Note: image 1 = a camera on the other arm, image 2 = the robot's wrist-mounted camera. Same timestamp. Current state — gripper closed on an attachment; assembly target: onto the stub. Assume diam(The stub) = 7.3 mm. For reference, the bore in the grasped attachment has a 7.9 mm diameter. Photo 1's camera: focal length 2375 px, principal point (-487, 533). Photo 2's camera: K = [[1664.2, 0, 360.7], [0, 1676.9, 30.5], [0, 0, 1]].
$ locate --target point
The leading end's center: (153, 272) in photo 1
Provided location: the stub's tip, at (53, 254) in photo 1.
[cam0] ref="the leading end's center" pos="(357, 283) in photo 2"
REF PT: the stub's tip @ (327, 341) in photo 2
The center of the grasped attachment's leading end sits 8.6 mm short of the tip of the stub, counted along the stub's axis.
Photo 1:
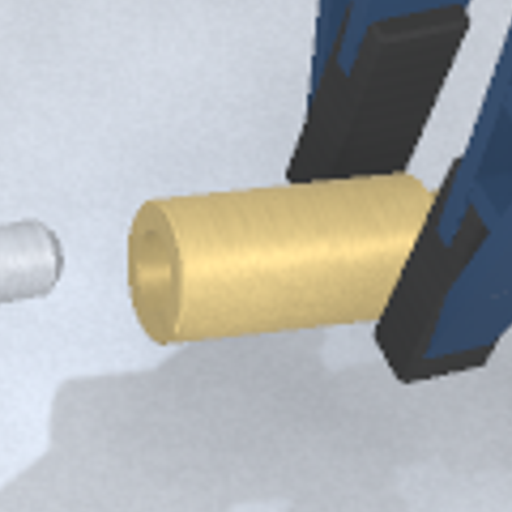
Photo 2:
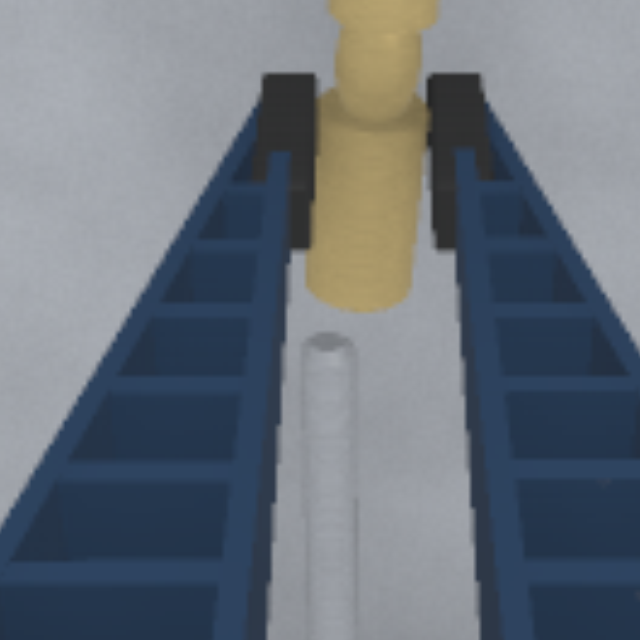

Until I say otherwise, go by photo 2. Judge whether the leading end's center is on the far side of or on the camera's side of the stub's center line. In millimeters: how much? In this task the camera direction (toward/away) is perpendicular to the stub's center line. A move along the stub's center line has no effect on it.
0.1 mm to the far side
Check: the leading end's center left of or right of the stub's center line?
Right
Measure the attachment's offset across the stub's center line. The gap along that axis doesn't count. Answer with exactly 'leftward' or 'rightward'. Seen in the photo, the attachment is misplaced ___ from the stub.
rightward
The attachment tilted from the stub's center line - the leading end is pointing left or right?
Left
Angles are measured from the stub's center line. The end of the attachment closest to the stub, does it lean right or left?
It leans left.
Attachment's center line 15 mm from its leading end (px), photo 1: (306, 256)
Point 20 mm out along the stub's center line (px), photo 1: (249, 218)
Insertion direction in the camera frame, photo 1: [-0.97, 0.19, -0.16]
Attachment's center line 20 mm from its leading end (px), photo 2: (370, 143)
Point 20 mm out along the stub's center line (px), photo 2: (324, 205)
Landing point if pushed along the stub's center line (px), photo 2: (358, 340)
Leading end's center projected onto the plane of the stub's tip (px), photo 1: (67, 288)
